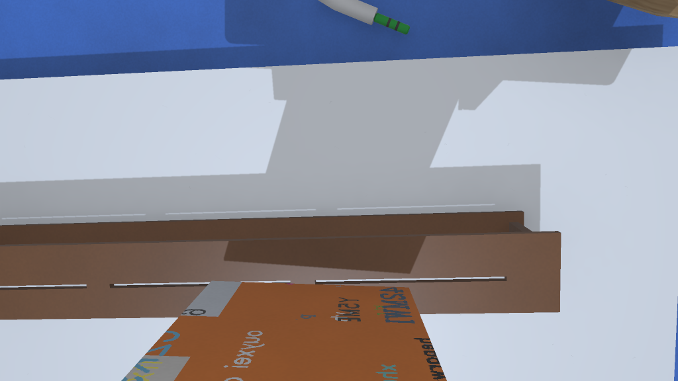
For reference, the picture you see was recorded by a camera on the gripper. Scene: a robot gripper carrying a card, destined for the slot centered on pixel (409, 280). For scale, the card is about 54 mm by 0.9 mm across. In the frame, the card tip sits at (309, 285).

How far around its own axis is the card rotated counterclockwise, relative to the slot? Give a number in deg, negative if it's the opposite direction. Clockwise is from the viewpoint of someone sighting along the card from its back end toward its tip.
-4.0

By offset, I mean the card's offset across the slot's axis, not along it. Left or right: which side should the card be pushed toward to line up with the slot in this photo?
right

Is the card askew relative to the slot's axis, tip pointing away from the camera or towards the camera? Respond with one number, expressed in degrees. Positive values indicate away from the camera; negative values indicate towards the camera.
0.8

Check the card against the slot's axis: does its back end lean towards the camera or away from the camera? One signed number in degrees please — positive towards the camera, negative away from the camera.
0.8

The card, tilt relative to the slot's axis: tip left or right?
Left

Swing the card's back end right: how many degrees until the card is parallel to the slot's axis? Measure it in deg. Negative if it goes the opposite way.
-3.0
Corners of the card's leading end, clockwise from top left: (216, 280), (403, 286), (403, 290), (216, 283)
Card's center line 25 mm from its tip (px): (302, 319)
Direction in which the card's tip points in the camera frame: [0.01, -0.12, 0.99]
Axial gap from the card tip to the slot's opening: 7.7 mm
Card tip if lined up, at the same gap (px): (411, 289)
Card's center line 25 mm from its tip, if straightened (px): (296, 320)
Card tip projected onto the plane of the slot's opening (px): (313, 277)
